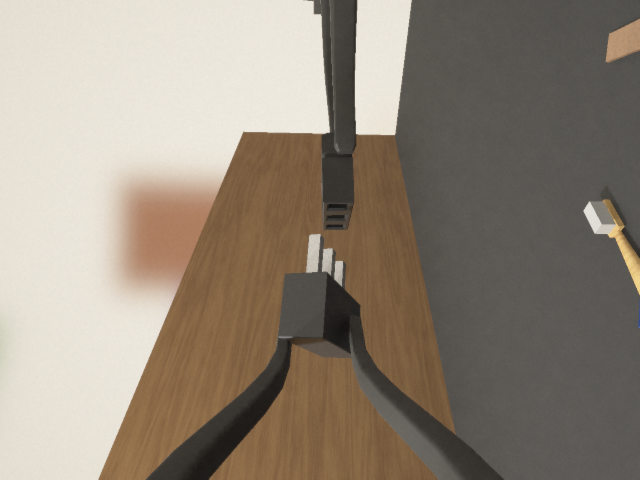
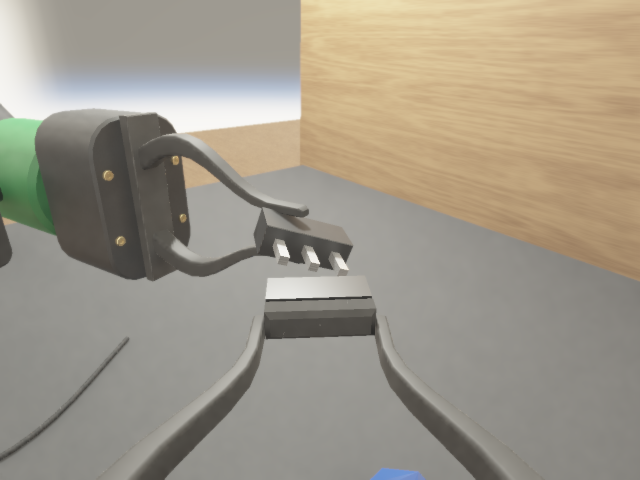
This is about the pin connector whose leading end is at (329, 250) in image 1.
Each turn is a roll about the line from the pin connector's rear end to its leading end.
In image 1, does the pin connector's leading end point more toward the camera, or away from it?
away

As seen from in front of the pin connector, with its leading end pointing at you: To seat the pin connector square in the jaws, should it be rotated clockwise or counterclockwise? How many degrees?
19° counterclockwise

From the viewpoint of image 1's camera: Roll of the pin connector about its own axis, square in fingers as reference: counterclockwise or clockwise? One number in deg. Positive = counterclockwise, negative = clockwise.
19

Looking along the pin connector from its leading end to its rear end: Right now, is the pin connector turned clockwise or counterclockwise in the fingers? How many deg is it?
19° clockwise

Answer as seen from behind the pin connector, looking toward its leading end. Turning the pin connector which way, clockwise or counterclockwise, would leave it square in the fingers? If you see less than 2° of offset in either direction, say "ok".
clockwise
